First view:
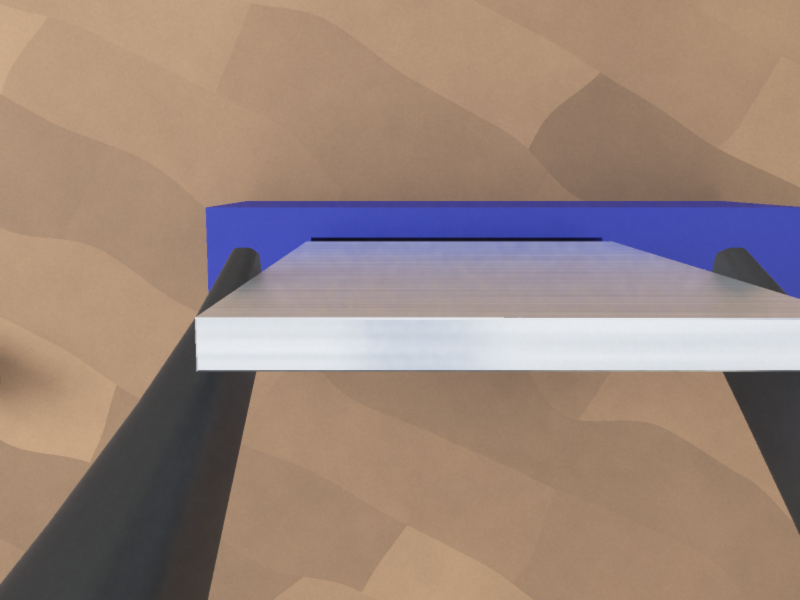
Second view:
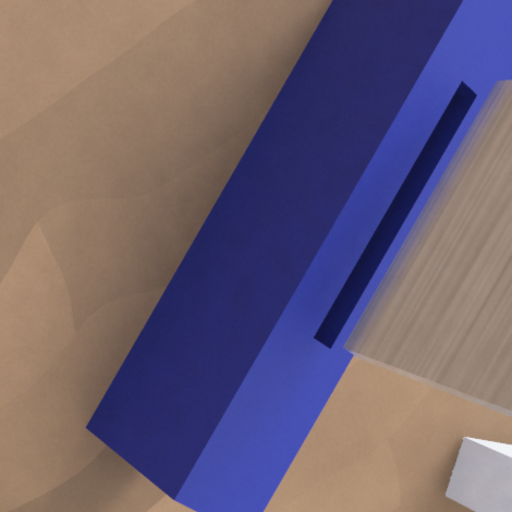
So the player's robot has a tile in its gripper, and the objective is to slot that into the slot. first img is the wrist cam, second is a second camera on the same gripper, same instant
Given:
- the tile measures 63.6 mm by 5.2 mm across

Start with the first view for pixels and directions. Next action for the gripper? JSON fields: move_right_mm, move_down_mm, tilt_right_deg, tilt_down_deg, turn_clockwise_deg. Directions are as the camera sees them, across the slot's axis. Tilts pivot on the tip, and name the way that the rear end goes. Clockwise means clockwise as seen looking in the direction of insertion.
{"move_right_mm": 0.1, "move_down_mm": 0.0, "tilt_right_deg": 0, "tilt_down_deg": 0, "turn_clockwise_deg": 0}
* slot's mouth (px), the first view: [456, 250]
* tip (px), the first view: [458, 253]
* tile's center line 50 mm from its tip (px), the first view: [481, 283]
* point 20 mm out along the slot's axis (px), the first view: [463, 259]
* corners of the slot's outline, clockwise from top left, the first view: [311, 237], [602, 237], [601, 262], [311, 262]
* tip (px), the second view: [427, 220]
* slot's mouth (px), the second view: [395, 215]
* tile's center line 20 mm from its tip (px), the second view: [504, 232]
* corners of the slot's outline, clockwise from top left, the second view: [462, 80], [477, 95], [330, 349], [313, 337]
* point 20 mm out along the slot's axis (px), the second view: [466, 227]
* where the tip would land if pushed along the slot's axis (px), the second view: [396, 215]
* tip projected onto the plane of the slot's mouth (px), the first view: [456, 250]
